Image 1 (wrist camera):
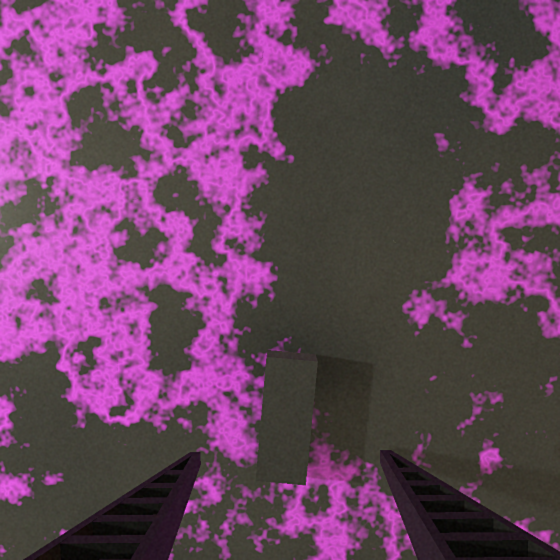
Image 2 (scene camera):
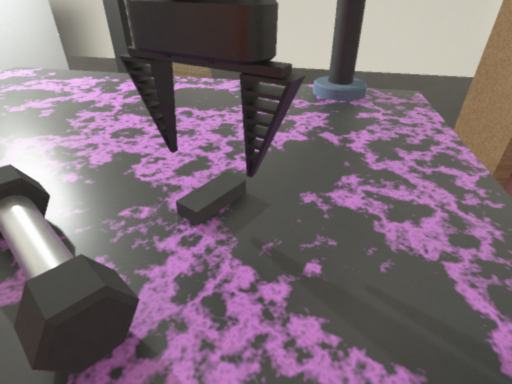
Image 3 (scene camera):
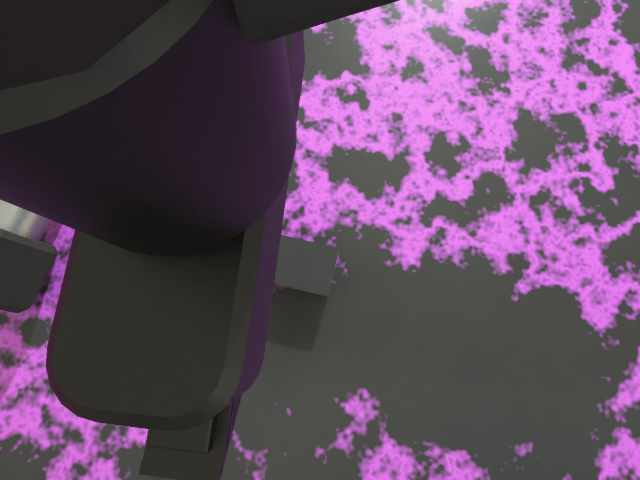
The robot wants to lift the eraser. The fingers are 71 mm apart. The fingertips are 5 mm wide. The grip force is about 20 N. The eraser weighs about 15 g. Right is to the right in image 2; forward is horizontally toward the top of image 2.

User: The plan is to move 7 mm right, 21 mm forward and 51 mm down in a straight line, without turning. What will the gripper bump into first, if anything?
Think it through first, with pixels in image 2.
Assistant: Path of the gripper's tip: [209, 162] to [224, 200]
Height above the table: 40 mm to -11 mm
After 44 mm, a finger hits the table at [256, 208].
Answer: The table
